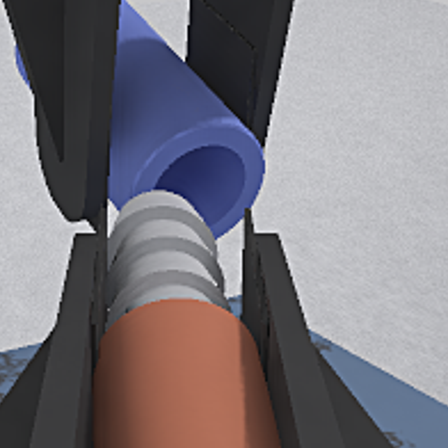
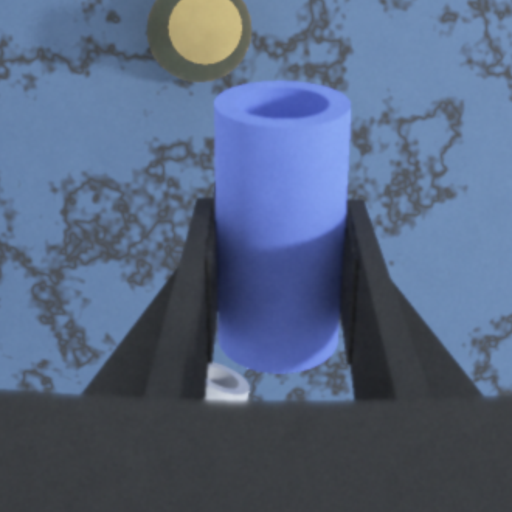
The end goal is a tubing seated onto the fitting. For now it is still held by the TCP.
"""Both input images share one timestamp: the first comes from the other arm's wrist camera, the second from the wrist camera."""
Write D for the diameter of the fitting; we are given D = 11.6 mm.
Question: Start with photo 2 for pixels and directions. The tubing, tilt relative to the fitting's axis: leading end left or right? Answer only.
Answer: Right
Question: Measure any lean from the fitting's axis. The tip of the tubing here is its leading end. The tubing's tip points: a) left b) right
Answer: b
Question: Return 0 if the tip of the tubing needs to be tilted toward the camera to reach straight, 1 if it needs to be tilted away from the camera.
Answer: 0
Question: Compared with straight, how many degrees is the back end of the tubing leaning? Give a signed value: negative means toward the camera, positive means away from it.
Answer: -17°
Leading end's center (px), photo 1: [198, 190]
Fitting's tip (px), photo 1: [157, 229]
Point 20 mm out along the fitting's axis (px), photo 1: [147, 157]
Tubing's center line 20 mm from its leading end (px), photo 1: [126, 102]
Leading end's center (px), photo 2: [278, 338]
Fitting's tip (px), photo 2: [221, 377]
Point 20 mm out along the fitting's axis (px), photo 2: [273, 260]
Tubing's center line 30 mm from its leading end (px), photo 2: [281, 149]
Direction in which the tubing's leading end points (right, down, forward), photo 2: [-0.01, 0.94, 0.34]
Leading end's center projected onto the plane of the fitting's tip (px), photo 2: [253, 390]
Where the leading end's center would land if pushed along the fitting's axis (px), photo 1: [206, 226]
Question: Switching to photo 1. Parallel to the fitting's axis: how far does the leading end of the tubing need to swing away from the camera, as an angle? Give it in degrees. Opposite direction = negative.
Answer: -16
